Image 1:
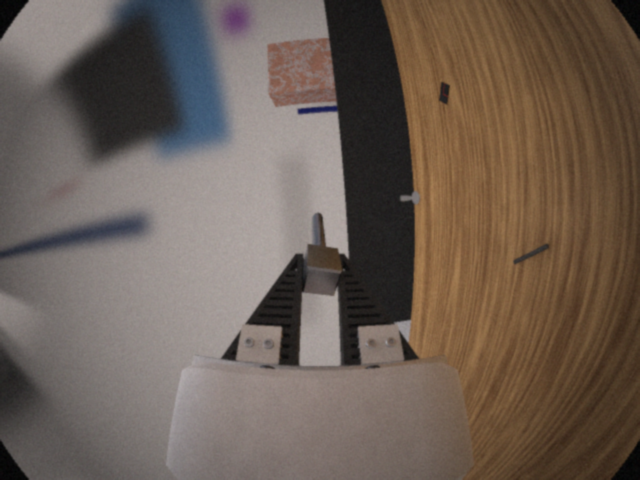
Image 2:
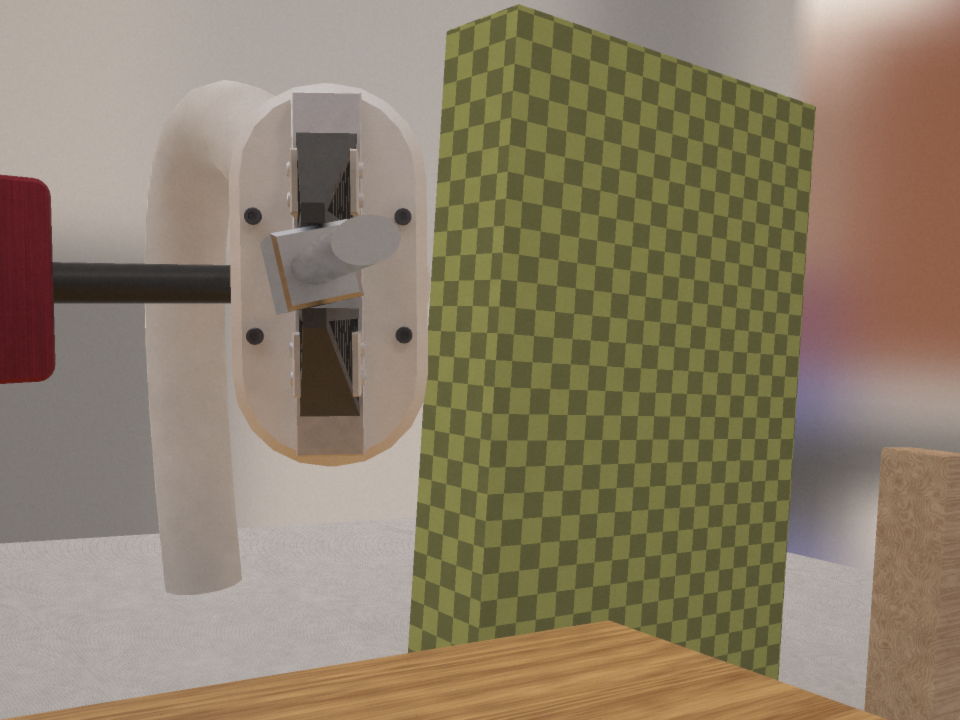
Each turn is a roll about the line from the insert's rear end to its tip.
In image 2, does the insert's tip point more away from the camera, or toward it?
Toward
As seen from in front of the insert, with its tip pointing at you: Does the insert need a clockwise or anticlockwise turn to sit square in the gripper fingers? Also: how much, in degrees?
12 degrees clockwise
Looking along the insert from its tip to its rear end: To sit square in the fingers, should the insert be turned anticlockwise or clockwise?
Clockwise
